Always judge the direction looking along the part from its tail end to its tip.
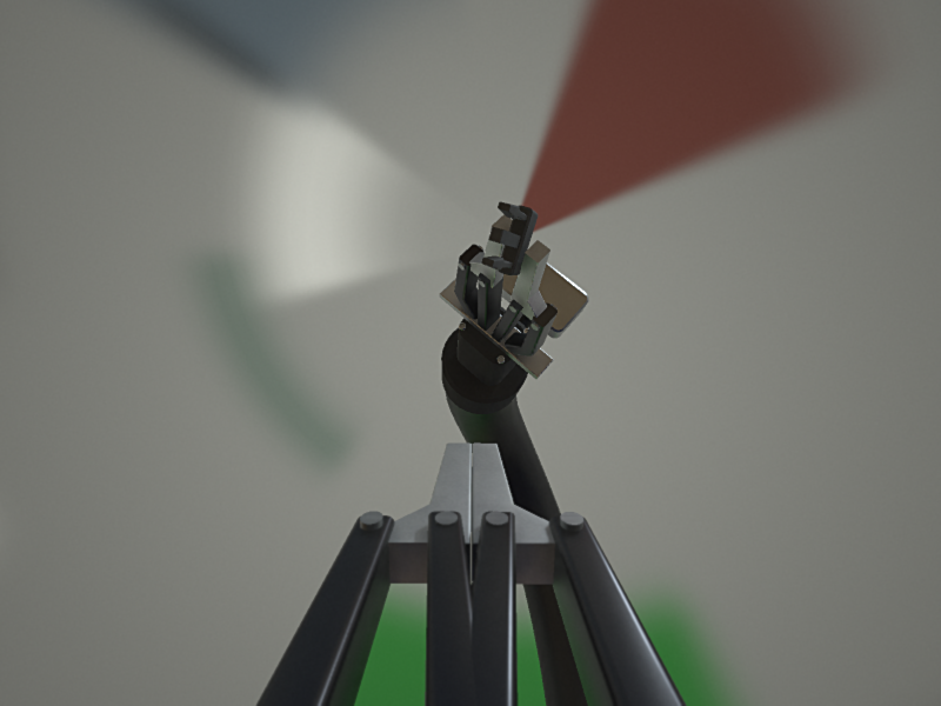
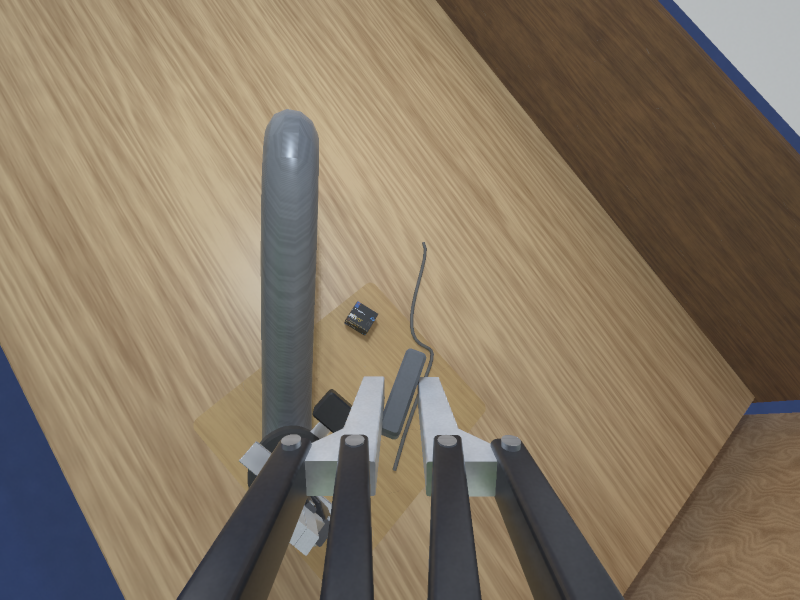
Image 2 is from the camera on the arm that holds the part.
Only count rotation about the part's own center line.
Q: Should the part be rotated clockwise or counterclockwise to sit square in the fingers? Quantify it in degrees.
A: 20° counterclockwise
